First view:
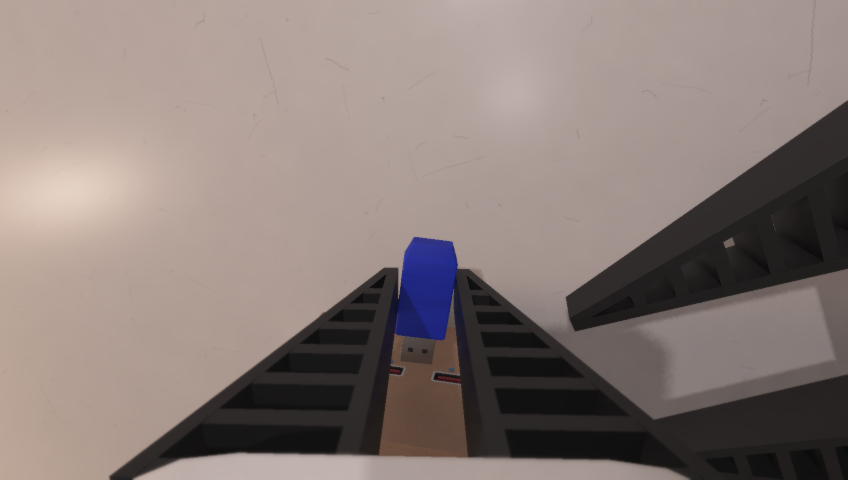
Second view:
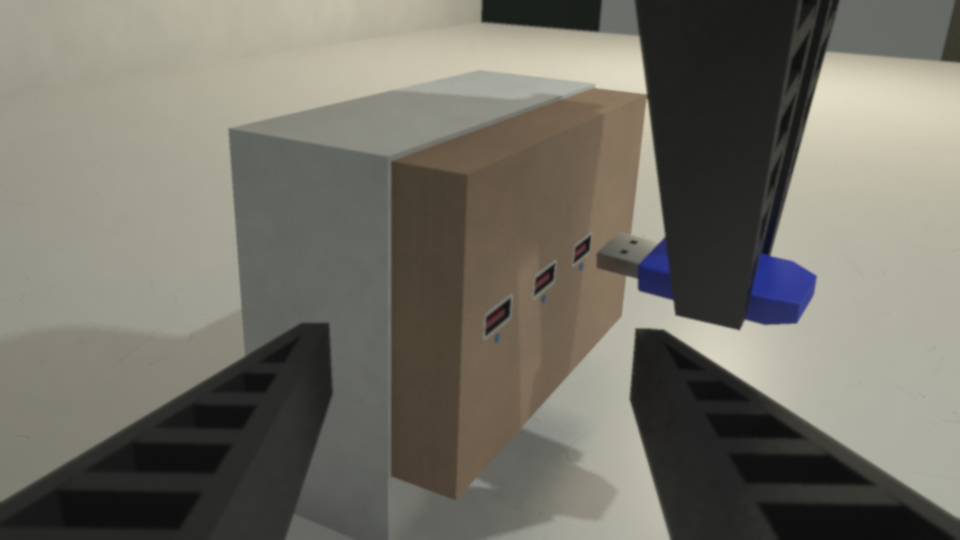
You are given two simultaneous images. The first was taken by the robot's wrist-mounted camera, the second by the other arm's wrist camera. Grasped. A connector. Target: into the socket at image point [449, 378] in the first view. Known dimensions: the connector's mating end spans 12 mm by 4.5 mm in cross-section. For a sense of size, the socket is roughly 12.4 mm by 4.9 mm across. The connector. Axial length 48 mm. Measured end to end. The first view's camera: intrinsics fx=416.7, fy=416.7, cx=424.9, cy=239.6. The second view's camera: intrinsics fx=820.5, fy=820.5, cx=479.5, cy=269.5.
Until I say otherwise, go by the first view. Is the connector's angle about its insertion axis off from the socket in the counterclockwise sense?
Yes.

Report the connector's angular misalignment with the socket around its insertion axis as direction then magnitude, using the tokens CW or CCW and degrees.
CCW 11

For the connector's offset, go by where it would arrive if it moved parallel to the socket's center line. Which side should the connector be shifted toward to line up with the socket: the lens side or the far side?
the far side

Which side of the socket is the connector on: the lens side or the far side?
the lens side

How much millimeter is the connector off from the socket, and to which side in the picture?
13 mm to the left

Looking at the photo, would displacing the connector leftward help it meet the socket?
No

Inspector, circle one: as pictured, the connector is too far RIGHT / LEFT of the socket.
Left

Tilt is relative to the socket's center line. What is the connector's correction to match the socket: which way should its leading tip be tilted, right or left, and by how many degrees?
Right, 7 degrees

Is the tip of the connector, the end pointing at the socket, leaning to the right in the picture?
No

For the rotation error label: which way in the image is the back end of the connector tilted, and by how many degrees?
Right, 7°
